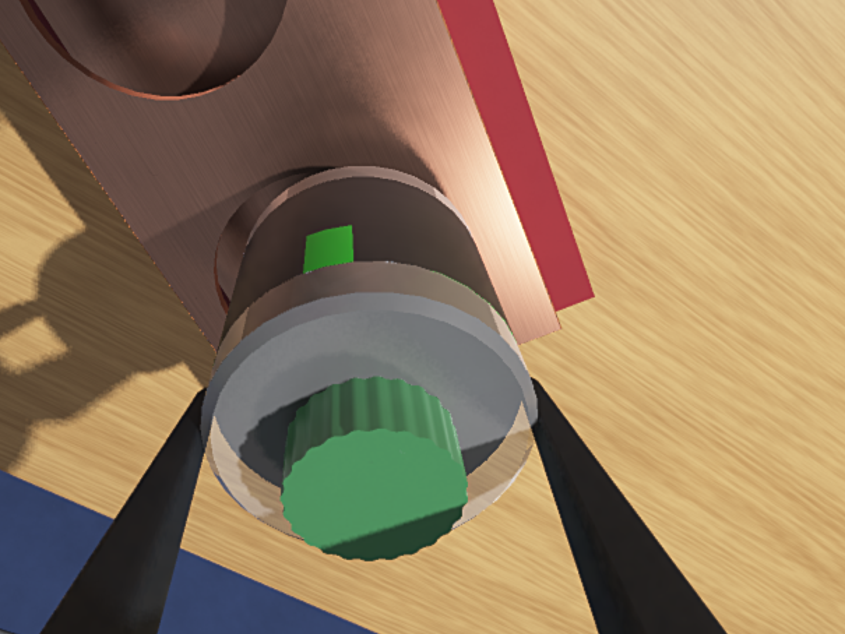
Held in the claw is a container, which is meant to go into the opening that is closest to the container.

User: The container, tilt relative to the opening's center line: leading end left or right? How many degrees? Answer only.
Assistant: Left, 1.3 deg
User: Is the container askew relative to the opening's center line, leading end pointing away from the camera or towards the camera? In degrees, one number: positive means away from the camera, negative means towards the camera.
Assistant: -1.3
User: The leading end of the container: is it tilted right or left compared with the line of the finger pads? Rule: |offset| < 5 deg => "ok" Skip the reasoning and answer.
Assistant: ok
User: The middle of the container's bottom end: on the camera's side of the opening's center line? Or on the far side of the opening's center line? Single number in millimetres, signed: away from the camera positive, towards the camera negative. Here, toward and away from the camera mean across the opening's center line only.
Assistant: -8.5
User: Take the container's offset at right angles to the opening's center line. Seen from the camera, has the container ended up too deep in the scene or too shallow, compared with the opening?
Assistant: Too shallow
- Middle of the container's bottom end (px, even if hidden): (360, 273)
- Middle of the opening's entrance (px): (328, 279)
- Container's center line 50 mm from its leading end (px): (369, 405)
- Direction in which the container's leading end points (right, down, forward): [-0.04, -0.48, 0.88]
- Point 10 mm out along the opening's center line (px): (326, 297)
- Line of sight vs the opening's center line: 28.6 deg
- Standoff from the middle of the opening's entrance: 11.9 mm
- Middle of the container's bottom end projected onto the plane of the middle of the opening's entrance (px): (360, 252)
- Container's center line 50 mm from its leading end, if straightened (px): (363, 400)
